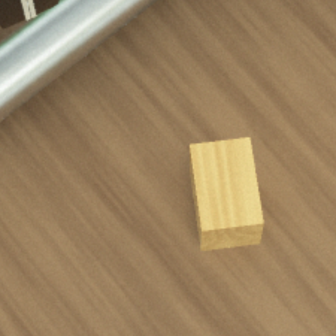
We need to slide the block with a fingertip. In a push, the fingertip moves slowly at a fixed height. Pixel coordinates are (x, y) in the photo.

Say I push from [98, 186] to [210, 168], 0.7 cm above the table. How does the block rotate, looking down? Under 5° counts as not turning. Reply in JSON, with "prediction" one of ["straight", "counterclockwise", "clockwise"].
{"prediction": "clockwise"}
